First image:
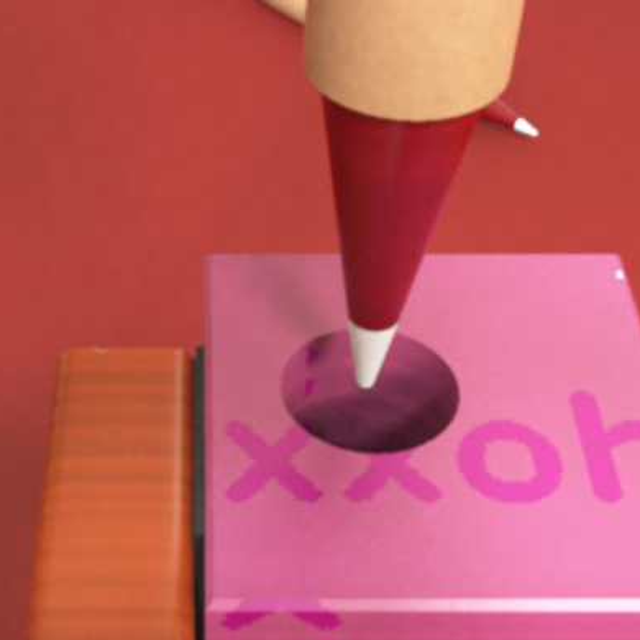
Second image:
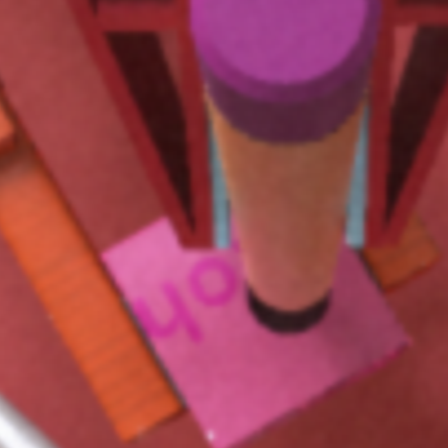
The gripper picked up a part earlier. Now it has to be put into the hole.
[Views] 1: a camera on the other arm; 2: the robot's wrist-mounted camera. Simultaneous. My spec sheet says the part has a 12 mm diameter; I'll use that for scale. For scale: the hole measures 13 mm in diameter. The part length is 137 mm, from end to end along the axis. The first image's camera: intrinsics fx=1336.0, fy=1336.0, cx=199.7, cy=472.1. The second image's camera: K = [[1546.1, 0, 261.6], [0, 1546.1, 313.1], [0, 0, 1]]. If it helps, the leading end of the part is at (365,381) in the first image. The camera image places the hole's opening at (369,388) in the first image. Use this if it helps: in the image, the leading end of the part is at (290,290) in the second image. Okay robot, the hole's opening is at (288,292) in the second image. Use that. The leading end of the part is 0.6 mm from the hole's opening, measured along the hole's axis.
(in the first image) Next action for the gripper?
It's lined up and straight, so push it straight in.
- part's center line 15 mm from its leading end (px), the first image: (386,212)
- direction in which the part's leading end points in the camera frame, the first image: [0.00, 0.67, 0.74]
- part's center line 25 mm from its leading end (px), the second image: (290,266)
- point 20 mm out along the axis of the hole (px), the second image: (287,273)
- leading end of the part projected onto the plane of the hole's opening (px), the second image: (290,291)
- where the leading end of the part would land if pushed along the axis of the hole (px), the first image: (364,388)
